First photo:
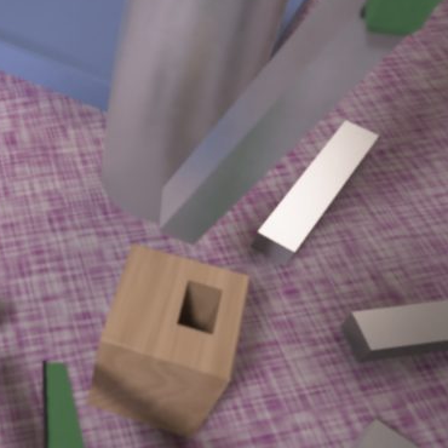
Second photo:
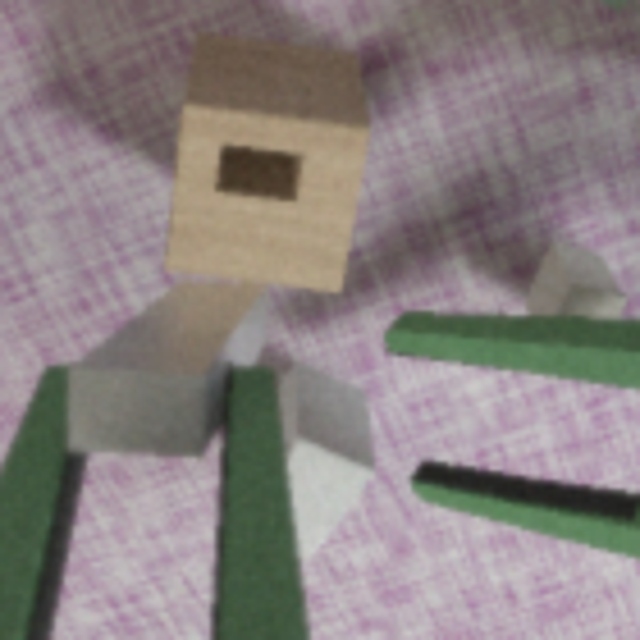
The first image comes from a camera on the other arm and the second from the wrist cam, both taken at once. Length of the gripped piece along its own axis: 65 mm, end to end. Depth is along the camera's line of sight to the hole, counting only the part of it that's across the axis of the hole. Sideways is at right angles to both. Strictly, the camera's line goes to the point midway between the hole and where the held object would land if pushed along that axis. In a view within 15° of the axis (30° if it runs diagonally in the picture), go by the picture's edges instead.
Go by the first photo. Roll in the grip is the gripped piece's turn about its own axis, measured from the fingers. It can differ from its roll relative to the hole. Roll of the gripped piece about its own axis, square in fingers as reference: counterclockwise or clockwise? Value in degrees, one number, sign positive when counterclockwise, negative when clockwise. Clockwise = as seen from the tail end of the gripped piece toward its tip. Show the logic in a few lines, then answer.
Across its tip, its midline runs from (161, 208) to (193, 224)
Square in the fingers, that would run from (161, 208) to (193, 223)
So it's rolled about 1° clockwise
=> -1
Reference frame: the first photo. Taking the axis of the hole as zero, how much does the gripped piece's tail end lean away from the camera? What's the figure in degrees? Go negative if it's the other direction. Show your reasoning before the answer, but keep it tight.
If it were straight, the gripped piece would be seen about 43° from end-on
It's seen about 54° from end-on
Its tail end leans 54 - 43 = 11° away from the camera, so its tip points towards the camera
=> 11
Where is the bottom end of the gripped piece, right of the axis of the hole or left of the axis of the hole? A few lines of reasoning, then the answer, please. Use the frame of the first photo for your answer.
Tip at (177, 216), hole at (200, 306)
Gap along the axis ≈ 23.1 mm
Pushed straight in, it lands at (156, 282)
Its miss has a component of 49.4 px left
Scale that way ≈ 4.52 px/mm
Offset = 49.4 / 4.52 = 10.9 mm
=> left
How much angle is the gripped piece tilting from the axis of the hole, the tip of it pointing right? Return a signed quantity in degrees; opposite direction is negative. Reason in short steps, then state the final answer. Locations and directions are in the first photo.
Tip at (177, 216)
30 mm back along its center line: (285, 99)
If it were straight, that would be at (218, 88)
The difference has a component of 66.7 px right
At about 6.58 px/mm, that's 66.7 / 6.58 = 10.1 mm
Its tail end leans asin(10.1 / 30) = 20° that way, so its tip points left
=> -20
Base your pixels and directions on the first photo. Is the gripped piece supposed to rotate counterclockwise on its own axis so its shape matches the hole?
no
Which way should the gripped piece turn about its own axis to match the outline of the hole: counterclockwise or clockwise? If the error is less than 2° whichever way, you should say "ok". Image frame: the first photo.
clockwise
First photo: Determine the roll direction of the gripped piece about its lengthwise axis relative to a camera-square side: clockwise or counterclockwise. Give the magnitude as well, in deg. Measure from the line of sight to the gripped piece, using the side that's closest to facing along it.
counterclockwise, 26°
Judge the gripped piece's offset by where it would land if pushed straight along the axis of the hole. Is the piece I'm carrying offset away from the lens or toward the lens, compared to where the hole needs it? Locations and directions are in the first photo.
It's offset away from the lens.
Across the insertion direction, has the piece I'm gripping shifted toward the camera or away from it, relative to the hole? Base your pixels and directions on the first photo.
It has shifted away from the camera.
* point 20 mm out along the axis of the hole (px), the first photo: (224, 252)
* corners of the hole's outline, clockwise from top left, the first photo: (188, 280), (222, 289), (212, 335), (176, 324)
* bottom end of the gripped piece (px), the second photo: (224, 308)
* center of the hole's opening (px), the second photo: (259, 173)
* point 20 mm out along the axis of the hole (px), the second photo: (257, 232)
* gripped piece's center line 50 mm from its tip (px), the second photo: (163, 380)
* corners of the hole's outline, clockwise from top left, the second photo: (221, 143), (304, 154), (296, 202), (214, 192)
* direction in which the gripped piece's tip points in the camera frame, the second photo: [0.08, -0.08, 0.99]
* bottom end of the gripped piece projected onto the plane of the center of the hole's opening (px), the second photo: (230, 233)
